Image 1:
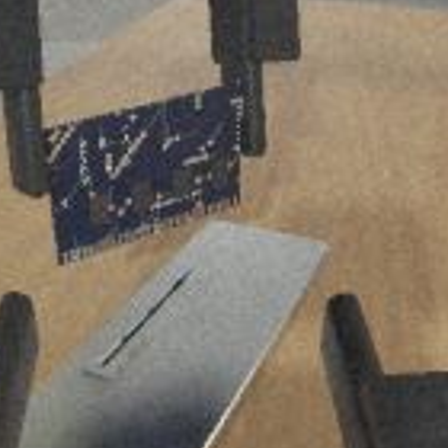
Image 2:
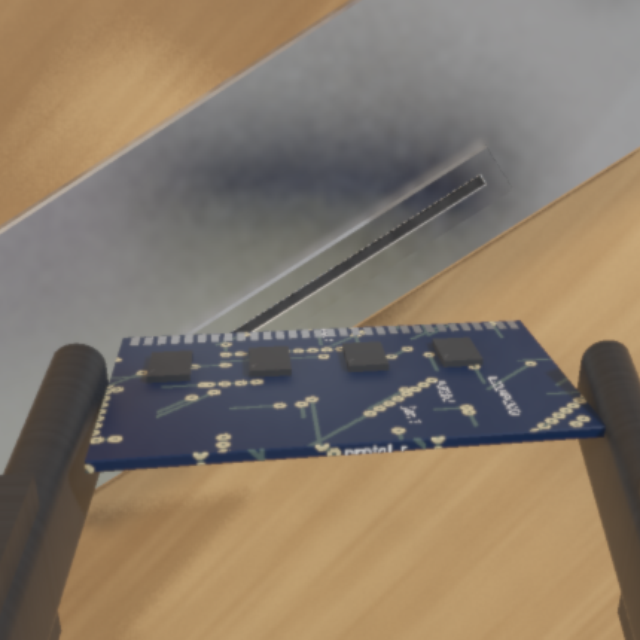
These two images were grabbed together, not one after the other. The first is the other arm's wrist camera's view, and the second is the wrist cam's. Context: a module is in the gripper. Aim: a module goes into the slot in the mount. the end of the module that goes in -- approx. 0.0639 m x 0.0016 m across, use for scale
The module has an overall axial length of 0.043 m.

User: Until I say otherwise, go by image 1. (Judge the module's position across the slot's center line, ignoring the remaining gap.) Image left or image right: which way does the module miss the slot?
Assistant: Image right

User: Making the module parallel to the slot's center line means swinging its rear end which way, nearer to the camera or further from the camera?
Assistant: Further

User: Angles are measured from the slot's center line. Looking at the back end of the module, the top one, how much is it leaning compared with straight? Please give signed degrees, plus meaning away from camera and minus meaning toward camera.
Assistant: -6°

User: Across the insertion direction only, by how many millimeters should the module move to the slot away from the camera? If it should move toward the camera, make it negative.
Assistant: -1 mm

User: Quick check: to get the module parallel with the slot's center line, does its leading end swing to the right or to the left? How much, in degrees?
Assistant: 3° left

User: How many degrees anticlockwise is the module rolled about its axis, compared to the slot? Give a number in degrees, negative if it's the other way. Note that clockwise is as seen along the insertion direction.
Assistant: -34

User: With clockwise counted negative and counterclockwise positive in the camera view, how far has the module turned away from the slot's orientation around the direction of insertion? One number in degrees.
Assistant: -34°
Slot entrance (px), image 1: [150, 313]
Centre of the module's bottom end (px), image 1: [153, 233]
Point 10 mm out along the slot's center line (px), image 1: [150, 286]
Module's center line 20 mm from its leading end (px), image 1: [150, 175]
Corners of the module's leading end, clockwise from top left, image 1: [61, 262], [233, 204], [236, 206], [63, 265]
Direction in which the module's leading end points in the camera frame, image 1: [-0.02, 0.88, 0.47]
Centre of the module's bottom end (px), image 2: [329, 332]
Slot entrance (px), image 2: [338, 271]
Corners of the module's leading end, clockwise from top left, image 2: [130, 336], [513, 320], [513, 329], [131, 346]
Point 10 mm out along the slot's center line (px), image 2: [338, 290]
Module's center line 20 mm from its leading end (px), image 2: [341, 379]
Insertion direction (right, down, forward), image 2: [-0.11, -0.26, 0.96]
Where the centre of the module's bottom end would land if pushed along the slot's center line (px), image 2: [329, 272]
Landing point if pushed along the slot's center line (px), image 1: [154, 311]

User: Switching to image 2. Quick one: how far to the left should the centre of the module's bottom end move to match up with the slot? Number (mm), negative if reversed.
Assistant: -2
